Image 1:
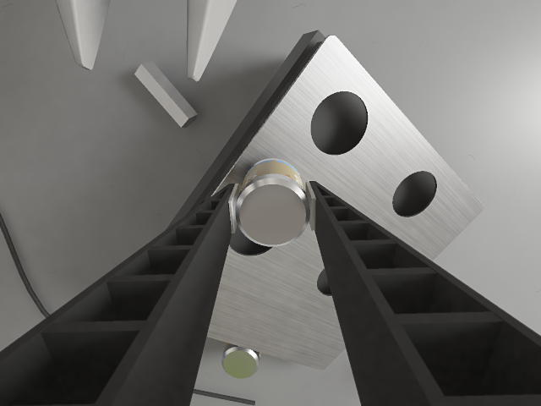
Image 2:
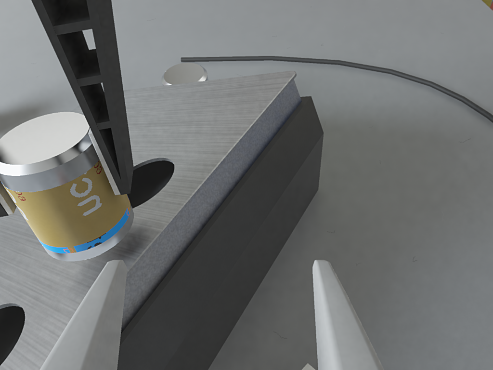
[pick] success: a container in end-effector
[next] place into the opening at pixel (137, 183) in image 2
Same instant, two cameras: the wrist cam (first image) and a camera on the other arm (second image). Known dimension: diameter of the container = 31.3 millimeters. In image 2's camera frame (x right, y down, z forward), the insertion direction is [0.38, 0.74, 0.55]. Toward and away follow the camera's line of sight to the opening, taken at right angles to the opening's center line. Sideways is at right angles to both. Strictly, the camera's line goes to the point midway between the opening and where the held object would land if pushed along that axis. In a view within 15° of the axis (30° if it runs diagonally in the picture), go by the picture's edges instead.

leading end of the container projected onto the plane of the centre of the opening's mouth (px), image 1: (269, 181)
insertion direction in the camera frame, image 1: [-0.25, -0.43, 0.87]
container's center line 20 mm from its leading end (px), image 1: (272, 199)
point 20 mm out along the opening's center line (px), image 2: (111, 145)
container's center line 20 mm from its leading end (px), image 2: (69, 186)
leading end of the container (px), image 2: (91, 230)
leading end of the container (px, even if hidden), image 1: (272, 185)
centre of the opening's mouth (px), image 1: (254, 232)
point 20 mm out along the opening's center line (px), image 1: (261, 251)
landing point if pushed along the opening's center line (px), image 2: (103, 244)

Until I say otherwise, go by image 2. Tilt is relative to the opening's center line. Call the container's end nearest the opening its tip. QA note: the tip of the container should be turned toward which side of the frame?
Right

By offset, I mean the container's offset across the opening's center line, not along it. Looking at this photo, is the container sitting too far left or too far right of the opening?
It's sitting too far left.

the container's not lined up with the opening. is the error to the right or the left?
to the left

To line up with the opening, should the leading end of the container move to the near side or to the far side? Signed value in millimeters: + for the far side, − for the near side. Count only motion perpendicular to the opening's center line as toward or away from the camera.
24.3

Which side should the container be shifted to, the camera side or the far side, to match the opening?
The far side, 24.3 mm.
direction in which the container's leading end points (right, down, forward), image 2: [0.12, 0.76, 0.64]

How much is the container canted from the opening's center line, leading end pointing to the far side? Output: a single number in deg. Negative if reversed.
11

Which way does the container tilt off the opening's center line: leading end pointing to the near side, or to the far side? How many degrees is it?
far side, 11°
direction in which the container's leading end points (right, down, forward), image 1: [0.00, -0.37, 0.93]
